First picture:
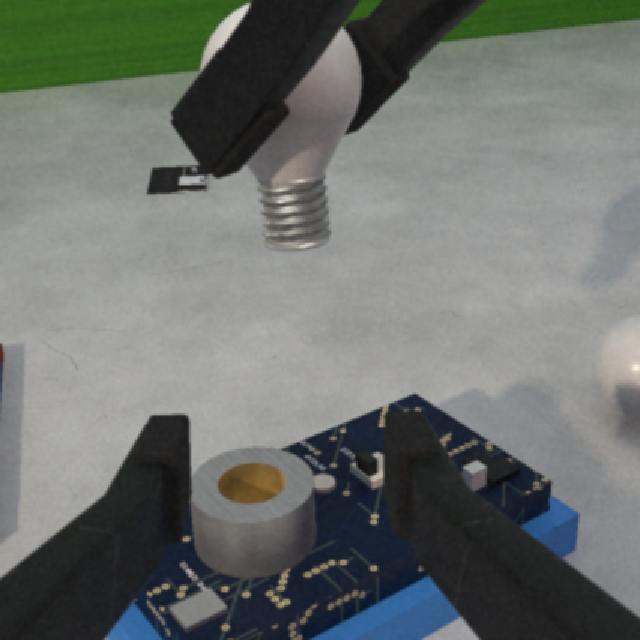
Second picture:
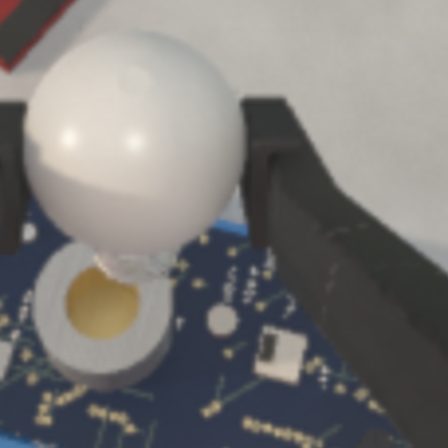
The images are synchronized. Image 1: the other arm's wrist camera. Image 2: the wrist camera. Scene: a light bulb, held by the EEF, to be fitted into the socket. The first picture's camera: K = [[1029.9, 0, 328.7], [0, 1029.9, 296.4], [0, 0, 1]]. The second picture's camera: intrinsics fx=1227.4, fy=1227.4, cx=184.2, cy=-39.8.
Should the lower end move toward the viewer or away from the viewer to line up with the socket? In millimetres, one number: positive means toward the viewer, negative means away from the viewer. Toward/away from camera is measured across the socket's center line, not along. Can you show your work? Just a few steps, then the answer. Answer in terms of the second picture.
The second picture: lower end at (136, 245), socket at (102, 301)
The first picture: lower end at (297, 241), socket at (251, 482)
Let g be the gap along the axis, d the offset away from the second picture's camera, and s the offset to the right in the second picture
s ≈ 7.7 mm
In the second picture it looks 6.8 mm out along the axis: 0.29 g + 0.96 d - 0.05 s = 6.8
In the first picture it looks 46.5 mm out along the axis: 0.81 g + 0.32 d + 0.5 s = 46.5
Solving: g = 56.4 mm, d = -9.6 mm
Answer: -9.6
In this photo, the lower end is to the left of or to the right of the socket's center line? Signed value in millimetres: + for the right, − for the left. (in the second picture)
+7.7
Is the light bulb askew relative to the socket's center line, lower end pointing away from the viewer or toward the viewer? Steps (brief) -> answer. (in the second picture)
If it were straight, the light bulb would be seen about 19° from end-on
It's seen about 26° from end-on
Its top leans 26 - 19 = 7° away from the viewer, so its lower end points toward the viewer
Answer: Toward
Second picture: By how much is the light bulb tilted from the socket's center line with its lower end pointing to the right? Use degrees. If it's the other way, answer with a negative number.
-4
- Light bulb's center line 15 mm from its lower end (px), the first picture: (289, 168)
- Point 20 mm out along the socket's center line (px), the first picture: (246, 406)
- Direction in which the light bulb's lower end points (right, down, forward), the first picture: [0.09, 0.94, 0.34]
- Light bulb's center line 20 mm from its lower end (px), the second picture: (135, 183)
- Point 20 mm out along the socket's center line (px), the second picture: (94, 270)
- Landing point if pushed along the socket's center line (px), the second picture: (150, 340)
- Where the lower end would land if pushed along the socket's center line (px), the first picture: (306, 474)
